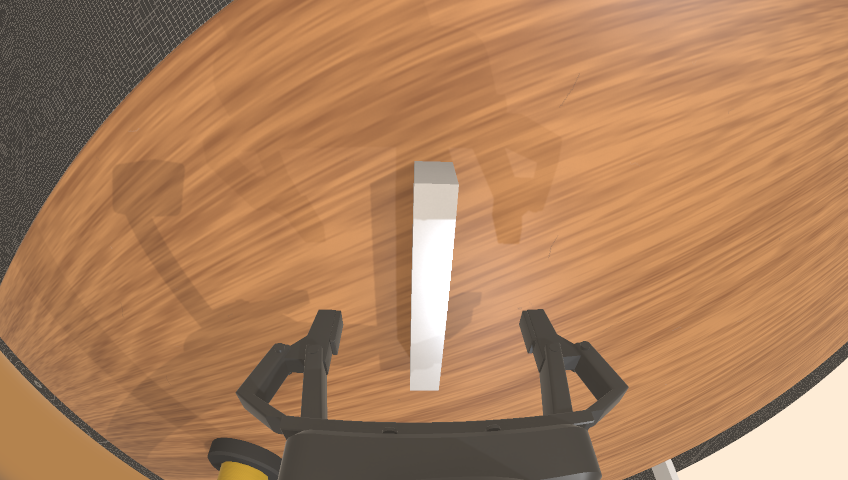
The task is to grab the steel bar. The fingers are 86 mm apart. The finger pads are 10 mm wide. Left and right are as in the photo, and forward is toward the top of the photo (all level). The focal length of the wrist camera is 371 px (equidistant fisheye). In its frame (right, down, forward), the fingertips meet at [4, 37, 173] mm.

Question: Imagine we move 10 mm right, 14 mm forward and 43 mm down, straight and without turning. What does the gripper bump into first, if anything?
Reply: The table

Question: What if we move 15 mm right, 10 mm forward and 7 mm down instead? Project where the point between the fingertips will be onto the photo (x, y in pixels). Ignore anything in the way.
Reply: [464, 292]

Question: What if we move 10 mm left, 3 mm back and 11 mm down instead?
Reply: [410, 308]

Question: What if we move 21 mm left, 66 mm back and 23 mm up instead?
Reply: [394, 429]
